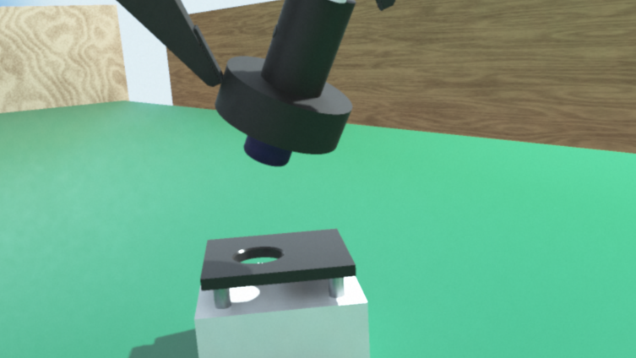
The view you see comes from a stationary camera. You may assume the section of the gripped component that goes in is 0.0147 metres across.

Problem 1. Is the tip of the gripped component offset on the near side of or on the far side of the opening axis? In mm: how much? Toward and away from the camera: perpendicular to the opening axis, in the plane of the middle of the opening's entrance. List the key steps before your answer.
Leading end at (265,155), opening at (258,254)
Gap along the axis ≈ 32.2 mm
Pushed straight in, it lands at (273,253)
Its miss has a component of 0.6 px to the near side
Scale that way ≈ 0.96 px/mm
Offset = 0.6 / 0.96 = 0.6 mm
Answer: near side, 0.6 mm
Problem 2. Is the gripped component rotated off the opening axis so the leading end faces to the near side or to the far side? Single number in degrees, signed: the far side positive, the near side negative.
+15
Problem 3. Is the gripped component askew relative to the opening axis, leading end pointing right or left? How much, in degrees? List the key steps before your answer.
Leading end at (265,155)
30 mm back along its center line: (297,65)
If it were straight, that would be at (257,55)
The difference has a component of 38.3 px right
At about 3.4 px/mm, that's 38.3 / 3.4 = 11.3 mm
Its upper end leans asin(11.3 / 30) = 22° that way, so its leading end points left
Answer: left, 22 deg
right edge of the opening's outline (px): (282,252)
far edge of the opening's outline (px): (258,247)
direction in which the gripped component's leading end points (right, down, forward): [-0.34, 0.83, 0.43]
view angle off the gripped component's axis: 68 deg
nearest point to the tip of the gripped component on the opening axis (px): (249,156)
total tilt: 26 deg
